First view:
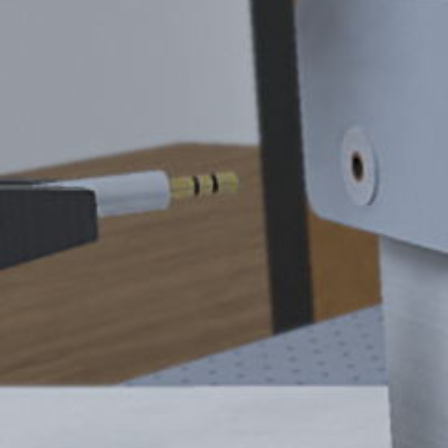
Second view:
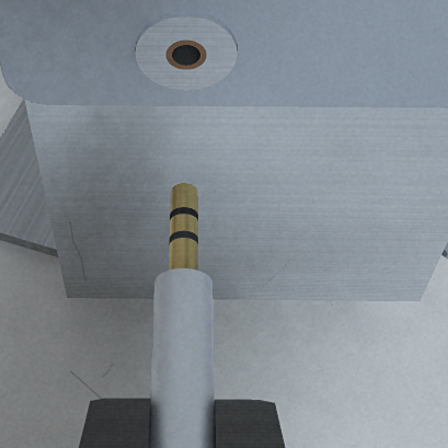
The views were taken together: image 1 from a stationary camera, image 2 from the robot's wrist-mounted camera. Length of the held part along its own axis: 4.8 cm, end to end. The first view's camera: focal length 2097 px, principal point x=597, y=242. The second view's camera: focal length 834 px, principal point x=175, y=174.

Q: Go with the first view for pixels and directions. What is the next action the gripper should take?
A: It's lined up and straight, so push it straight in.
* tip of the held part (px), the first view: x=236, y=180
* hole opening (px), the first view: x=357, y=166
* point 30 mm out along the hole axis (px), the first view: x=207, y=184
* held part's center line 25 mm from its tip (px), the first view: x=103, y=196
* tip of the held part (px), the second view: x=184, y=188
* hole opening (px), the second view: x=186, y=55
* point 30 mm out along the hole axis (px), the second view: x=184, y=225
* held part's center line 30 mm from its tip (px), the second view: x=182, y=414
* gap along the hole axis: 24.3 mm
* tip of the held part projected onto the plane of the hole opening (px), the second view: x=185, y=55
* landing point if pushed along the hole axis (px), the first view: x=357, y=166
